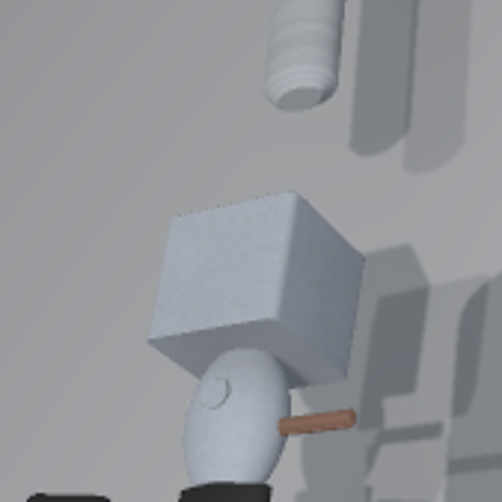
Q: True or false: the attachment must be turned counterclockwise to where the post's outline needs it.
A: True

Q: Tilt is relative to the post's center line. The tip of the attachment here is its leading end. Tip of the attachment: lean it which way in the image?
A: Left

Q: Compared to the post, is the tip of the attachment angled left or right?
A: Right.

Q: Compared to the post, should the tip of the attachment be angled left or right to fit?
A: Left.

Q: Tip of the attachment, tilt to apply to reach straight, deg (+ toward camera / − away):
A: -3°

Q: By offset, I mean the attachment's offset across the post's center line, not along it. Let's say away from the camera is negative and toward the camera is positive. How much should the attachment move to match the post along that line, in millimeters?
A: -3.4 mm

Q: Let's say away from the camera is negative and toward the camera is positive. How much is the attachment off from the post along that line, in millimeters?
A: +3.4 mm

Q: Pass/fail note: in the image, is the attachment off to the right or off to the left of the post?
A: Off to the left

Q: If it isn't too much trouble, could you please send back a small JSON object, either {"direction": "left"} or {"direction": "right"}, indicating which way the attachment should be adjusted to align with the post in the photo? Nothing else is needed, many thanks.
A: {"direction": "right"}

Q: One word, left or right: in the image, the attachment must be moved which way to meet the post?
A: right
